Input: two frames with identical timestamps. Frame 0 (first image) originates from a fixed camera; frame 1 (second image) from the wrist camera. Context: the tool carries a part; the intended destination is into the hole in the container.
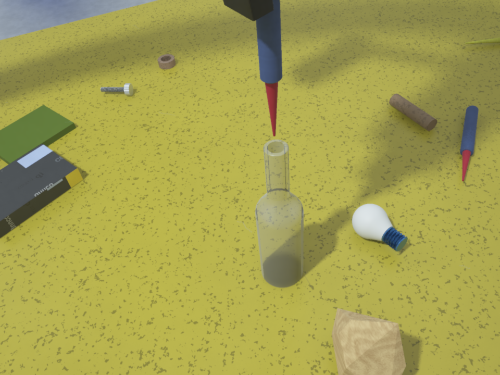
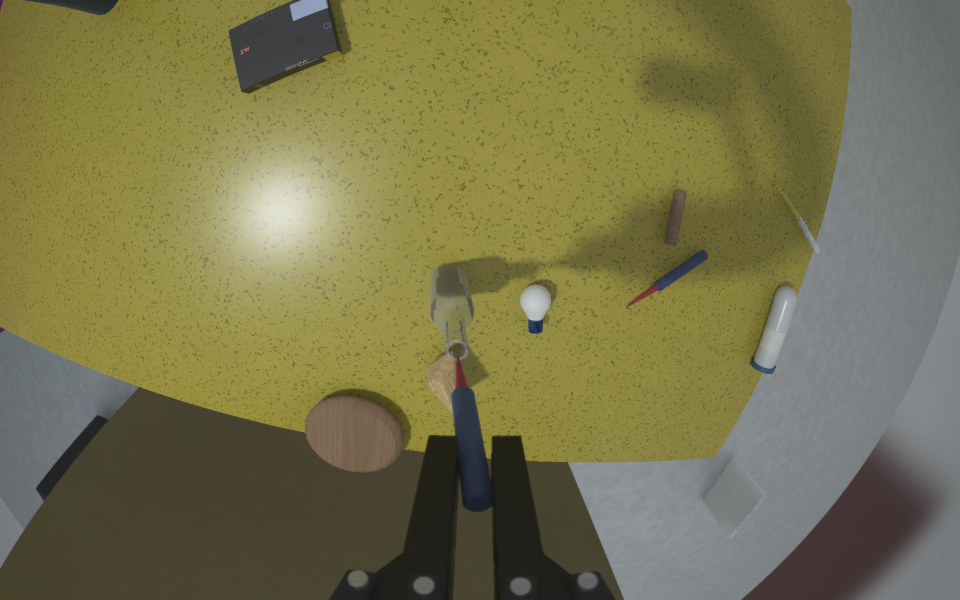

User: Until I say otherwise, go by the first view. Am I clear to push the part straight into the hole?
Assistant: Yes. It's lined up and straight, so guide it straight in.
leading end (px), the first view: [274, 135]
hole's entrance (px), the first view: [275, 147]
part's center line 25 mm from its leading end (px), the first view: [272, 92]
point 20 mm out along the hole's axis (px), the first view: [274, 114]
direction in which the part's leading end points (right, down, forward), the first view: [0.08, 0.69, 0.72]
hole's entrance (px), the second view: [457, 350]
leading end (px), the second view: [457, 356]
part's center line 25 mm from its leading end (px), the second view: [461, 385]
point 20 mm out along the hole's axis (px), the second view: [459, 371]
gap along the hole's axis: 7.1 mm
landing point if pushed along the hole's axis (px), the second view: [456, 349]
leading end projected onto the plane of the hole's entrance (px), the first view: [274, 146]

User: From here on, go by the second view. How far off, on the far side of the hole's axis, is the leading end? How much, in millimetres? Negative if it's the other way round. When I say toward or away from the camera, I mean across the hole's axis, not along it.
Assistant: -0.6
